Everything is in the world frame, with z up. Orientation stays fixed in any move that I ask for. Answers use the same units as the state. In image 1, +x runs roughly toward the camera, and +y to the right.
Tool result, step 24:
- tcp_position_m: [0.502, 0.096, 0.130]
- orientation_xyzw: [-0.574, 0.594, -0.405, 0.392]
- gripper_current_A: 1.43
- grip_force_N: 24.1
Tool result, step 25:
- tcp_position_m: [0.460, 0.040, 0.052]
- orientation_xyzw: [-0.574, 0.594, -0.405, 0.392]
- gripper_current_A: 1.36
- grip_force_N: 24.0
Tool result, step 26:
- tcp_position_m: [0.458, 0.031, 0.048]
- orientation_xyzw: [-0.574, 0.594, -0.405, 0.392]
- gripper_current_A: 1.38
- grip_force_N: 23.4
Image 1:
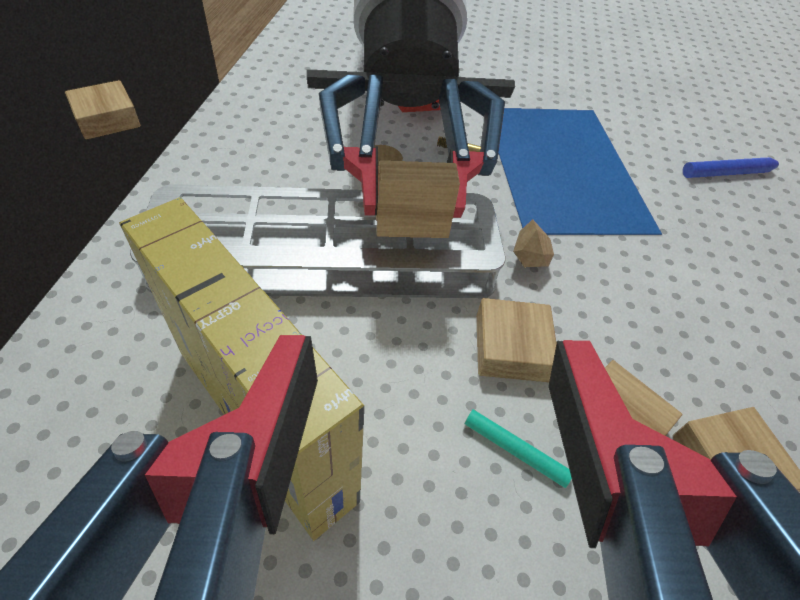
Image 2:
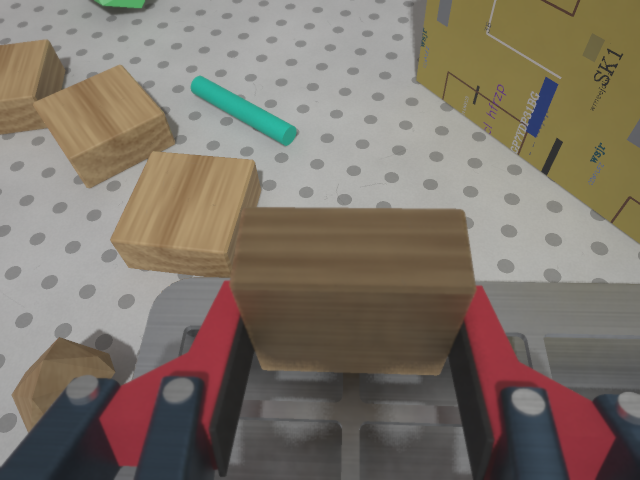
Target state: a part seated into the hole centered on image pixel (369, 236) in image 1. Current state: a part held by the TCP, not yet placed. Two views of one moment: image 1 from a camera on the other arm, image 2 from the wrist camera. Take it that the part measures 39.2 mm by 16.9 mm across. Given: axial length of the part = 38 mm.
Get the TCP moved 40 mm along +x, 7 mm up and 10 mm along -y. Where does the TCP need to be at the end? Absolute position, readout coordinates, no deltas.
[0.498, 0.021, 0.055]
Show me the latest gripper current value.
1.38 A
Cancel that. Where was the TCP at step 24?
[0.502, 0.096, 0.130]
